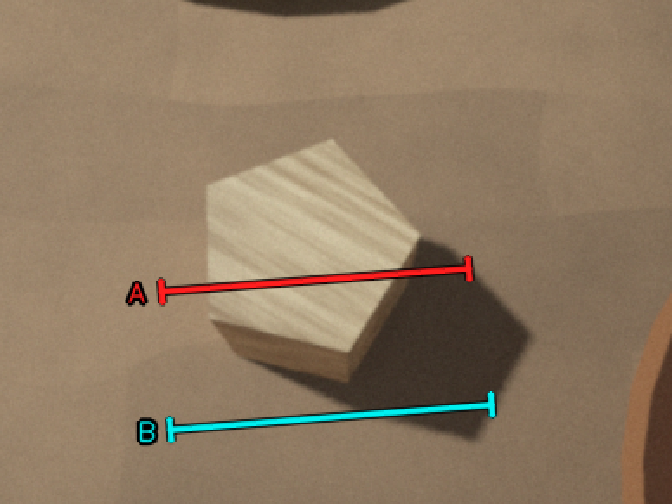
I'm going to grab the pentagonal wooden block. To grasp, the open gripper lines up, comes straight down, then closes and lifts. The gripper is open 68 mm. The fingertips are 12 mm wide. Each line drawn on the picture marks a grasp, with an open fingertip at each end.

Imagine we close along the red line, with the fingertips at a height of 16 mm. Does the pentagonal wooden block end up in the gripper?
Yes
